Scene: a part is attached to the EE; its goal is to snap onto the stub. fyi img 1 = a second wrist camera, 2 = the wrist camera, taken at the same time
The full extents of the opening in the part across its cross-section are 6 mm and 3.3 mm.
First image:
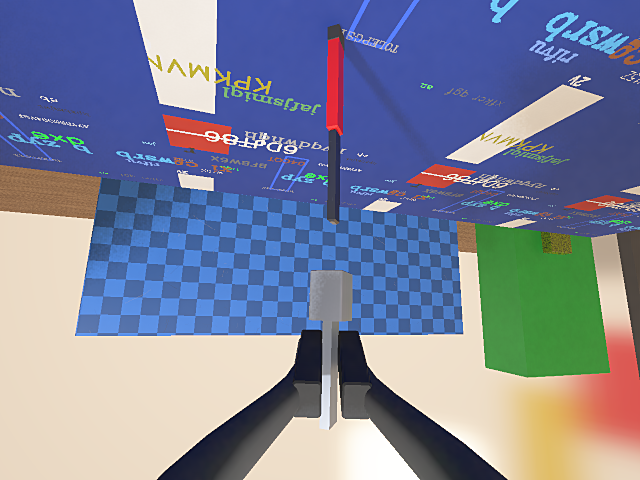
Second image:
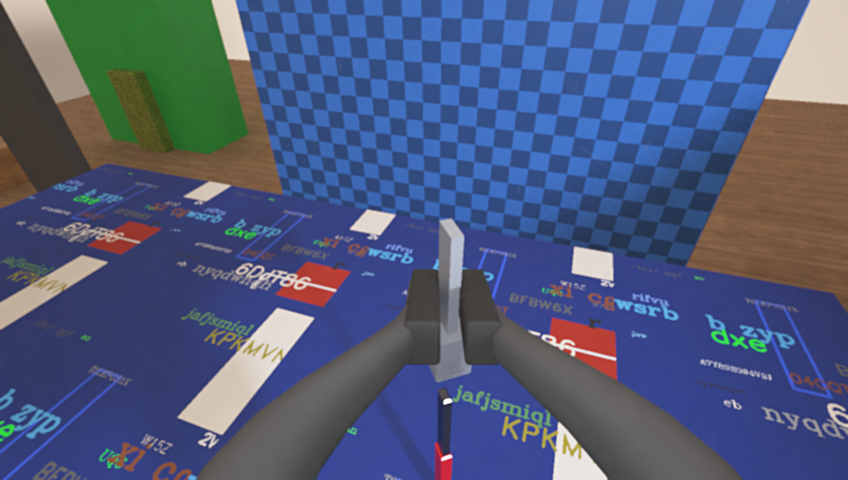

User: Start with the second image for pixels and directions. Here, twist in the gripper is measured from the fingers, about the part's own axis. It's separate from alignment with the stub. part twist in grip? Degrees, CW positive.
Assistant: -20°
